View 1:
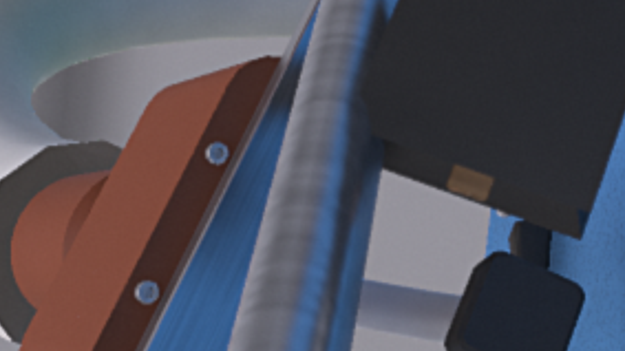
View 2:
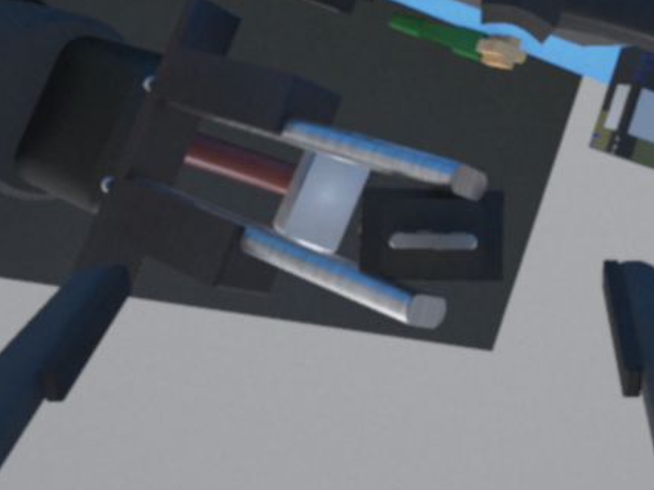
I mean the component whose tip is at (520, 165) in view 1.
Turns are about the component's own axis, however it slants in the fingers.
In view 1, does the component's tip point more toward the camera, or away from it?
away

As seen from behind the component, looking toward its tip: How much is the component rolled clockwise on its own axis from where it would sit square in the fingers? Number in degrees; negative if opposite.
+17

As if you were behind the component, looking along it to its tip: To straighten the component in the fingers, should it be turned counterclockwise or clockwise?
counterclockwise
